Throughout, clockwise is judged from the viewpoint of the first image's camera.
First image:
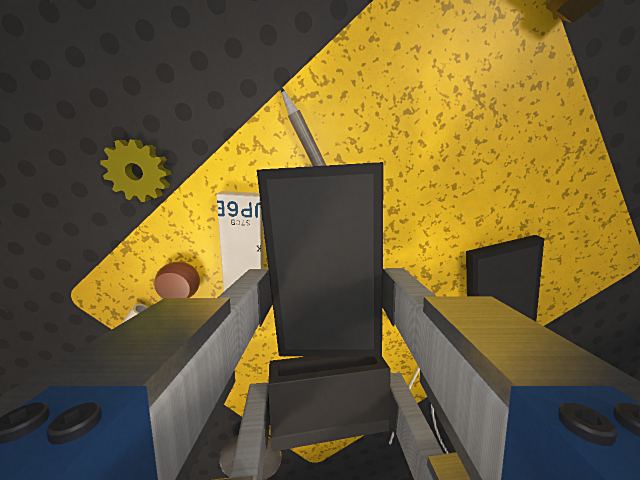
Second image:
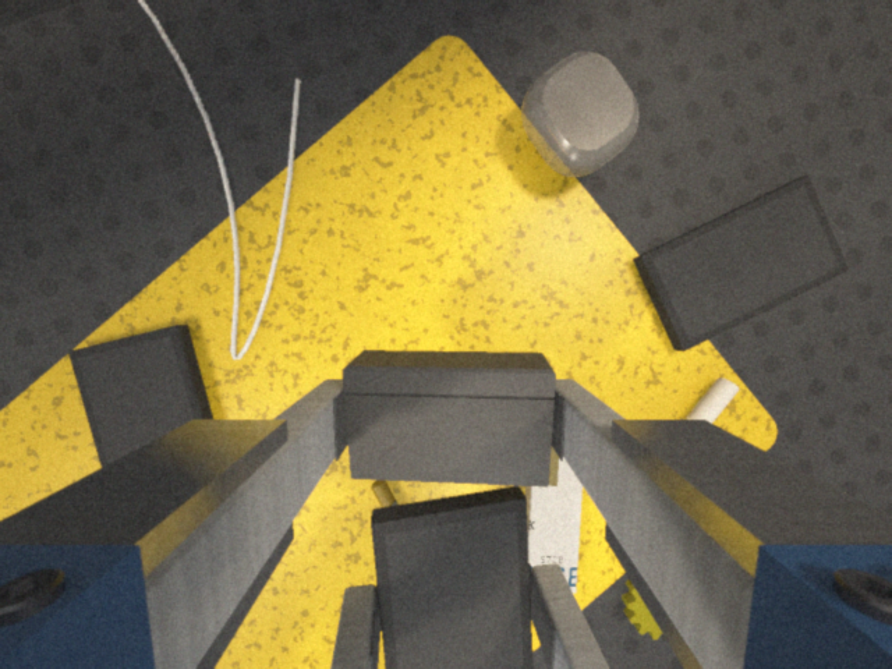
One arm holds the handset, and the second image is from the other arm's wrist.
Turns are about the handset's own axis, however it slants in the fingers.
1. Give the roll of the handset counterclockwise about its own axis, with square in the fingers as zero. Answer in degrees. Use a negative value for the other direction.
-3
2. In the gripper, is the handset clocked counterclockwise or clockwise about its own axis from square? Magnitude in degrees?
clockwise, 3°
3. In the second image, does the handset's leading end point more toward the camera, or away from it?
toward
